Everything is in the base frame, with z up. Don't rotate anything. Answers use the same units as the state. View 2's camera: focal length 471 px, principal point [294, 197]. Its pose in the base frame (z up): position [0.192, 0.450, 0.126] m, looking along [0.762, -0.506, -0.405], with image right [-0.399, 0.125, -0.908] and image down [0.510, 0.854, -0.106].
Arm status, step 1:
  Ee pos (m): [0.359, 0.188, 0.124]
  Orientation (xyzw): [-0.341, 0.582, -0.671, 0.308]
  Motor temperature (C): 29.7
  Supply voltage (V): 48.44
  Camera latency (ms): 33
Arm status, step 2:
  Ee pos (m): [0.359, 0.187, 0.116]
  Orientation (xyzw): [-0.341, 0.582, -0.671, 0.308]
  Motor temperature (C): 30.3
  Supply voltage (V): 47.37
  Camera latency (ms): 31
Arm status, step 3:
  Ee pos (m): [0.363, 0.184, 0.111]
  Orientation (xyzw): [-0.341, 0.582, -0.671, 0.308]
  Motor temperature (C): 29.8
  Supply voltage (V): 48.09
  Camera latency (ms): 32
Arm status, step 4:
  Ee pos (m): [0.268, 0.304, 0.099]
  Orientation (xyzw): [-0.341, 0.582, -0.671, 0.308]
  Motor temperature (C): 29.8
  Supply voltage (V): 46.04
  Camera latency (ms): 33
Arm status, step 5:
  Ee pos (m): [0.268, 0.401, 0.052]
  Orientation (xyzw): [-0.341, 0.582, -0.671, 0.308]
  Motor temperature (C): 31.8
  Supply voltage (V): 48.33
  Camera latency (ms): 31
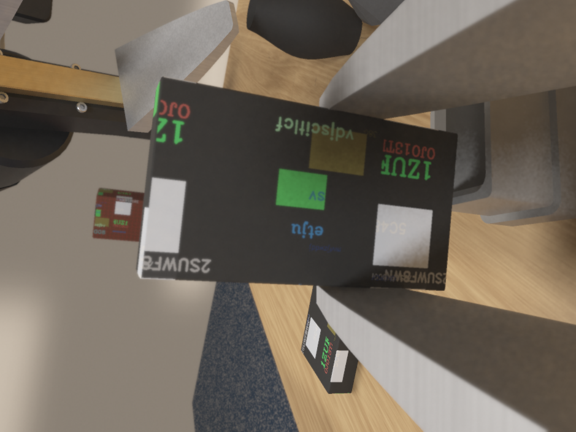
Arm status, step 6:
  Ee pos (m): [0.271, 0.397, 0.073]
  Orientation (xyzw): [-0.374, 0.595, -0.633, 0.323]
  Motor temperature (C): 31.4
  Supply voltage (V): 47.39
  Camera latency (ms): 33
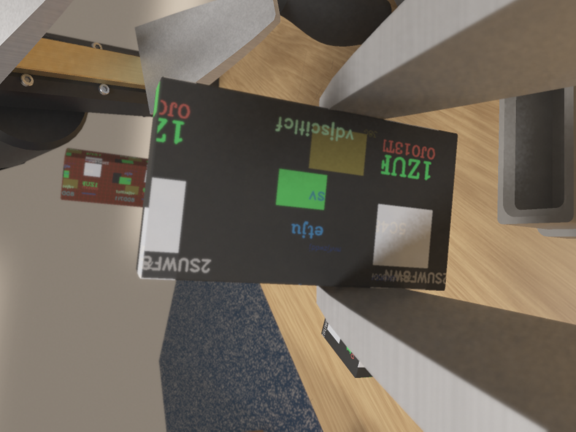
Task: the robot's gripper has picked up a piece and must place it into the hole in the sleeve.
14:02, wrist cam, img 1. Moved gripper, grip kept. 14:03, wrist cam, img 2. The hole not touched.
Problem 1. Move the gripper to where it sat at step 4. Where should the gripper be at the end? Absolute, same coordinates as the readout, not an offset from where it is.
[0.268, 0.304, 0.099]

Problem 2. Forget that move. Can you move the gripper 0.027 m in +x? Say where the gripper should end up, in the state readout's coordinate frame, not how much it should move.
[0.298, 0.397, 0.073]
